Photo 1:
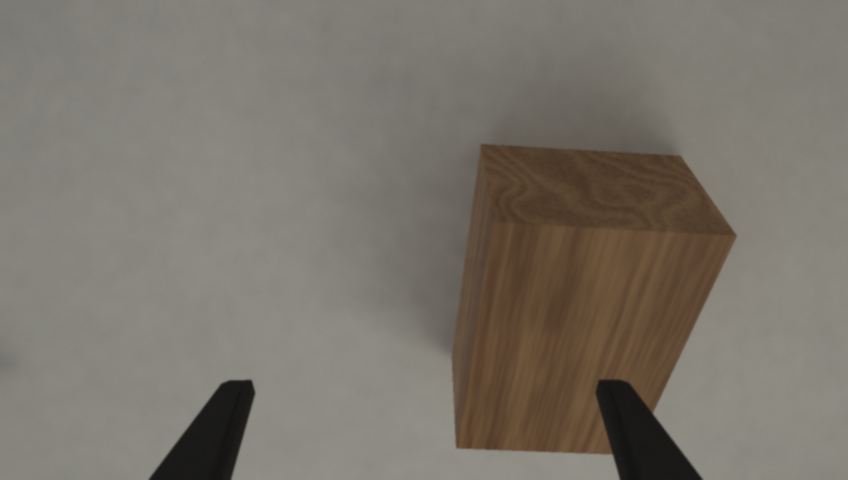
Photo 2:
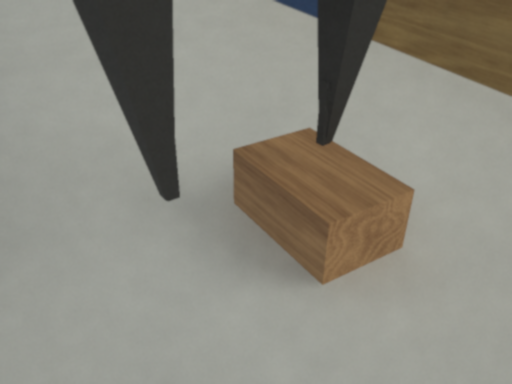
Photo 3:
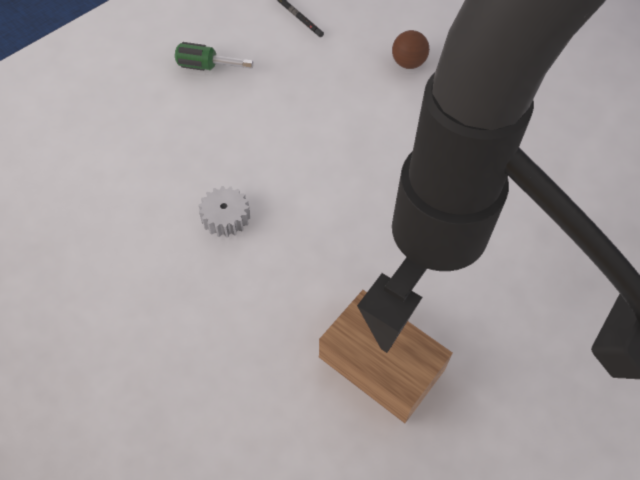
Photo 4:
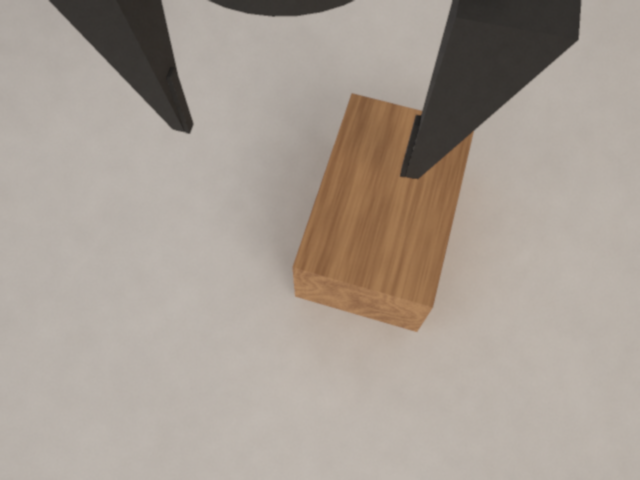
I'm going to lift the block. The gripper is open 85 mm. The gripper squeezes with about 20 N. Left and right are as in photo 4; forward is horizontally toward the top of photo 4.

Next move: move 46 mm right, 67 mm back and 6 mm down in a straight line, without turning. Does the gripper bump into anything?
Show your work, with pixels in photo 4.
Path of the gripper's tip: (294, 150) to (420, 319)
Height above the table: 49 mm to 43 mm
Nothing is in the way.
Answer: No.
